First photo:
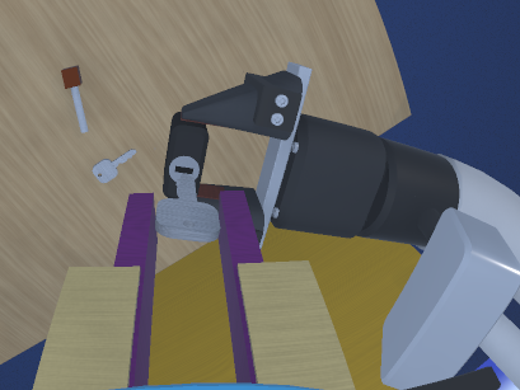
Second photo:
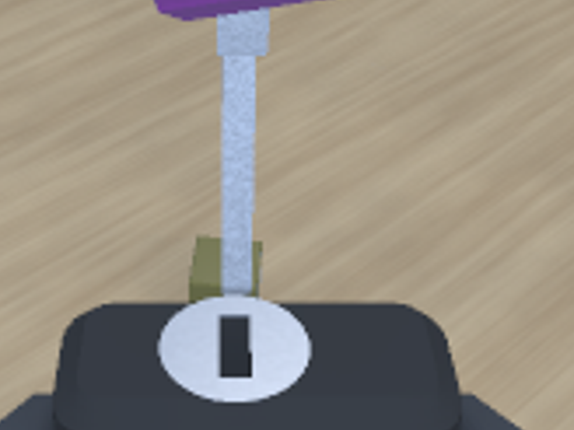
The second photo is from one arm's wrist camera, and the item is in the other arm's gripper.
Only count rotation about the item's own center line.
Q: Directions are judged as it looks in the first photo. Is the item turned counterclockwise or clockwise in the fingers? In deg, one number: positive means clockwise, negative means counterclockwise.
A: 11
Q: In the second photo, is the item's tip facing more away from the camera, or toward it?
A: Away
